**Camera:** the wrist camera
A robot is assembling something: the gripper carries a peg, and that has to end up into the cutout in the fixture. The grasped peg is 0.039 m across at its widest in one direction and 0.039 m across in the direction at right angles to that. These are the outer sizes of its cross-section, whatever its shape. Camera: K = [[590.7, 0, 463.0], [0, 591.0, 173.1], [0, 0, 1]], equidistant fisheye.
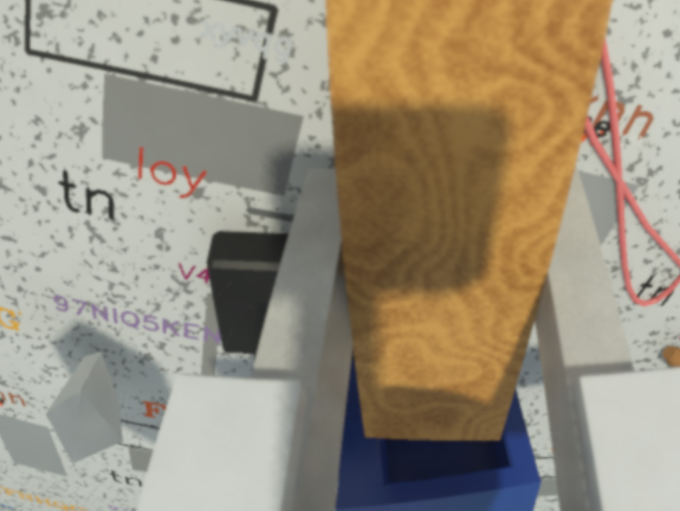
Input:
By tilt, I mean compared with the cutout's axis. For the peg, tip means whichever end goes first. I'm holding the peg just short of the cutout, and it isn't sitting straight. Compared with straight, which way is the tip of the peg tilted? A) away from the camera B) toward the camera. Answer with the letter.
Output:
A
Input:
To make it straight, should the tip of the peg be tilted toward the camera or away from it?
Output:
The tip should be tilted 3° toward the camera.
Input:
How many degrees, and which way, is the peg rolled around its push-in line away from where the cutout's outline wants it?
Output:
8° clockwise.
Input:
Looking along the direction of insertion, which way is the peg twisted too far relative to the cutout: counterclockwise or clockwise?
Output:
clockwise
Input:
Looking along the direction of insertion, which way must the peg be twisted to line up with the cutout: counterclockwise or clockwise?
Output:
counterclockwise
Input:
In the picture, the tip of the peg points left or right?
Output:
left
